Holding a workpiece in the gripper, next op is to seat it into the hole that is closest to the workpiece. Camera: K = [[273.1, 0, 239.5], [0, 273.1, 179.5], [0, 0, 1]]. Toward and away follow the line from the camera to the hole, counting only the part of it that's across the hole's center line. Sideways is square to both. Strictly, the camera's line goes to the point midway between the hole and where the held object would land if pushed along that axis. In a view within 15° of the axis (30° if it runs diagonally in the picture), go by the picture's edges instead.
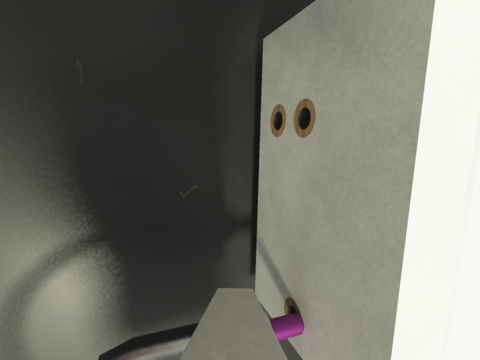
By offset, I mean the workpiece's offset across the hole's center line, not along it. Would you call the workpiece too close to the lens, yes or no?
Yes
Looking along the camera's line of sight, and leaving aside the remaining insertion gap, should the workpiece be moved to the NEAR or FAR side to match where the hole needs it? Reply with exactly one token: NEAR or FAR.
FAR
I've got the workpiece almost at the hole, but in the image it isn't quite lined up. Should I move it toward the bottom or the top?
top
